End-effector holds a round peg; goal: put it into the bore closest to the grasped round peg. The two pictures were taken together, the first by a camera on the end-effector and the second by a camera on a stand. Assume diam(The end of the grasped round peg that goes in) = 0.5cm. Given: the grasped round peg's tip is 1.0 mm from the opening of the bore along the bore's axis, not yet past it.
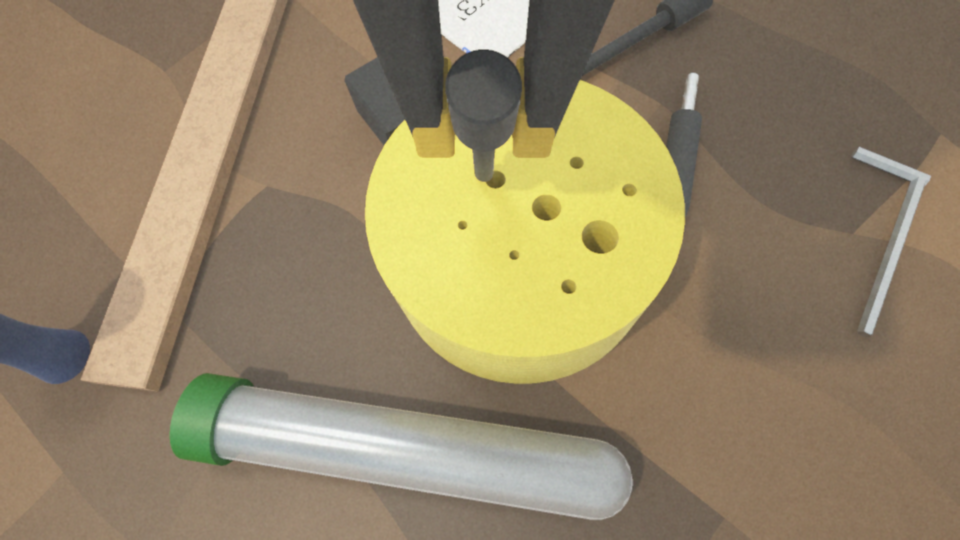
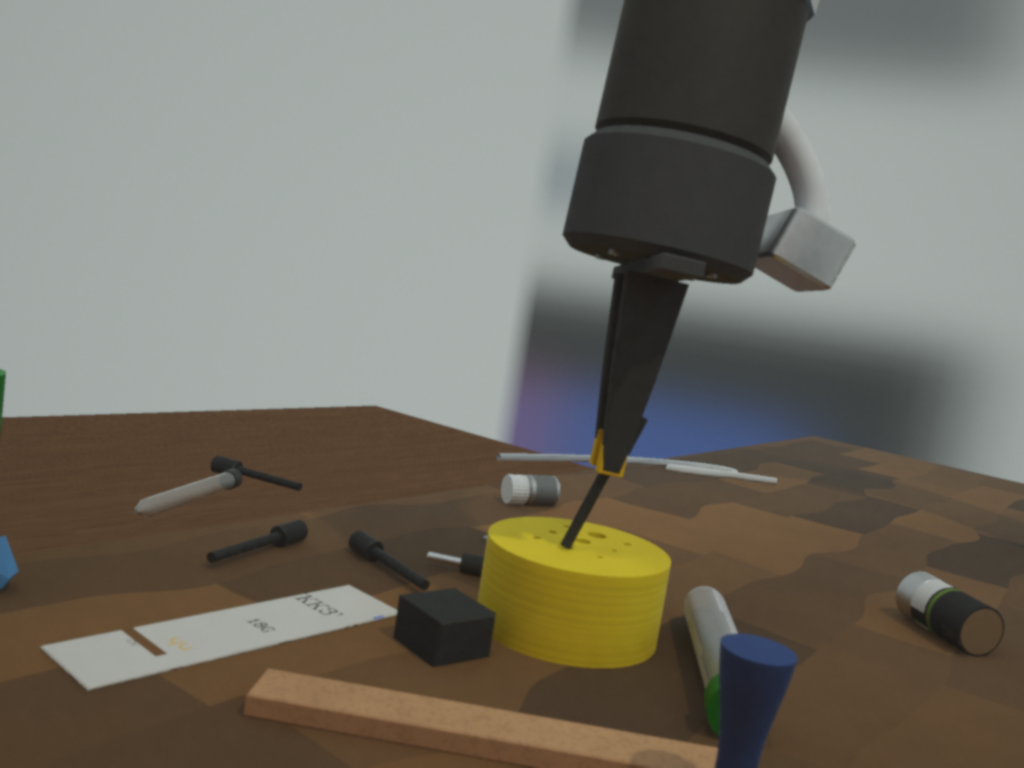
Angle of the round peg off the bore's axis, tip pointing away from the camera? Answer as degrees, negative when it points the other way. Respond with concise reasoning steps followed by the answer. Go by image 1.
Tip at (483, 172)
50 mm back along its center line: (483, 115)
If it were straight, that would be at (470, 24)
The difference has a component of 79.7 px nearer to the camera
At about 4.71 px/mm, that's 79.7 / 4.71 = 16.9 mm
Its rear end leans asin(16.9 / 50) = 20° that way, so its tip points further from the camera
=> +20

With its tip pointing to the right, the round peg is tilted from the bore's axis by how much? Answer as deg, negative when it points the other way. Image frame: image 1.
-1

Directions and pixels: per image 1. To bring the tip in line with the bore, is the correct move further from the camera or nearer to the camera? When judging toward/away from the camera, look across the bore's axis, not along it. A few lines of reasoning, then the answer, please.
Image 1: tip at (483, 172), bore at (495, 179)
Image 2: tip at (565, 546), bore at (567, 547)
Let g be the gap along the axis, d the offset away from image 1's camera, and s the offset to the right in image 1
s ≈ -2.9 mm
In image 1 it looks 2.0 mm out along the axis: 0.5 g + 0.87 d + 0.02 s = 2.0
In image 2 it looks 0.1 mm out along the axis: 0.96 g - 0.06 d + 0.27 s = 0.1
Solving: g = 1.0 mm, d = 1.8 mm
=> nearer
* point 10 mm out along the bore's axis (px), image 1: (494, 158)
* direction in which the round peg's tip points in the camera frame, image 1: [0.00, 0.03, 1.00]
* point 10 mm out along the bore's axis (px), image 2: (571, 524)
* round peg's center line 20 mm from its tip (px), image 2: (587, 505)
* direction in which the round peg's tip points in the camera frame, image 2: [-0.47, 0.88, 0.04]
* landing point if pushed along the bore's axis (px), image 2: (564, 548)
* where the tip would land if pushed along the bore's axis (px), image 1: (483, 174)

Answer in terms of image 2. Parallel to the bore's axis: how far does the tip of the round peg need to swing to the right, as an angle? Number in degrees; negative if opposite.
+19
